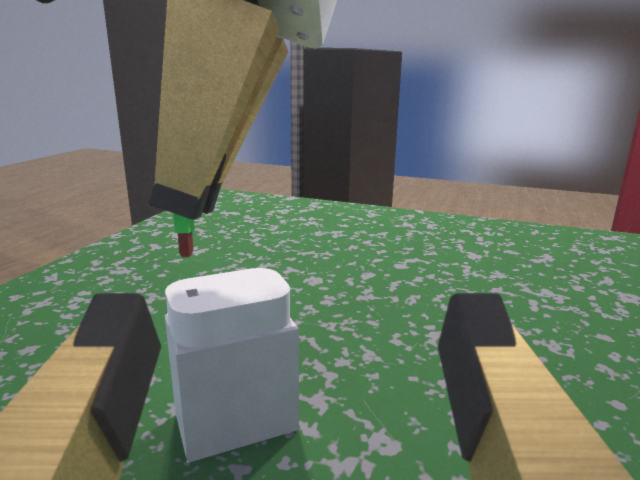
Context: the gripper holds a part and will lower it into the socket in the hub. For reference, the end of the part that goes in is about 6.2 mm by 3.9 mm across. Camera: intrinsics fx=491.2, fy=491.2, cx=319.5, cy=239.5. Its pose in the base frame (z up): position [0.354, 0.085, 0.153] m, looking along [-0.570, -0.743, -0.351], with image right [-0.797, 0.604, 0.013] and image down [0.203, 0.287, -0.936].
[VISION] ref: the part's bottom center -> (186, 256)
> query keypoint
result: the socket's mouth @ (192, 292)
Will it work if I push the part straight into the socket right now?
No. Tilt the part's back end 11.4 degrees toward the camera, pivoting on its bottom. Turn it 25.0 degrees counterclockwise, as seen from its back end. Shift the part 0.9 mm right and 7.1 mm toward the camera. Then push it straight in.
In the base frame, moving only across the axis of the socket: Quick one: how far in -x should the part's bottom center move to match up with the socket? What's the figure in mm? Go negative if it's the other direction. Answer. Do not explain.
-1.7
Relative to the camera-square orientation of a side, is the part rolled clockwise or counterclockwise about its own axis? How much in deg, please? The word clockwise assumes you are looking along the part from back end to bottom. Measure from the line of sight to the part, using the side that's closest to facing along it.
Unclear from this view: somewhere between 27.0 degrees clockwise and 2.0 degrees counterclockwise. I'd look again from closer, or from another side.
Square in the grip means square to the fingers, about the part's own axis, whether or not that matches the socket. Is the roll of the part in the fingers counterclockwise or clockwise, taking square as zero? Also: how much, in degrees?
Can't tell exactly from this view: somewhere between 15.0 degrees clockwise and 14.0 degrees counterclockwise. I'd look again from closer, or from another side.
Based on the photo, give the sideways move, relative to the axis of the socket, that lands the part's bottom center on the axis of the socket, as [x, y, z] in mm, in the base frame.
[1.7, 6.9, 0.0]
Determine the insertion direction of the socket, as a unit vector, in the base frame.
[0.00, 0.00, -1.00]
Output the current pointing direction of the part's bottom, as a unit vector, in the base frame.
[0.09, 0.18, -0.98]
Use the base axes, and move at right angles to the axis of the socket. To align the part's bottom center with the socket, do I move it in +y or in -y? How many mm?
+y, 6.9 mm
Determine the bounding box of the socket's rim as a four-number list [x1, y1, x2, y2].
[185, 288, 199, 297]
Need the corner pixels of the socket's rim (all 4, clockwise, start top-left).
(185, 290), (196, 288), (199, 295), (188, 297)
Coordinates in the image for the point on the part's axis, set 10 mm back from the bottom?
(184, 231)
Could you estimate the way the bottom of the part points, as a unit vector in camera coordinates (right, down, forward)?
[0.03, 0.99, 0.16]
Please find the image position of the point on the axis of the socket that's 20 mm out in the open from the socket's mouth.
(188, 244)
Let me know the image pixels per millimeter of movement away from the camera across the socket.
1.1
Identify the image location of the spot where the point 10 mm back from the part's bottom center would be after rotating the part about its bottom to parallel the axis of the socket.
(184, 232)
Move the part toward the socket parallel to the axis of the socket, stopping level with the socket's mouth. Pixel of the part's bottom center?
(189, 285)
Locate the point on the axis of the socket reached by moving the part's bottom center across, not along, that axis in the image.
(189, 263)
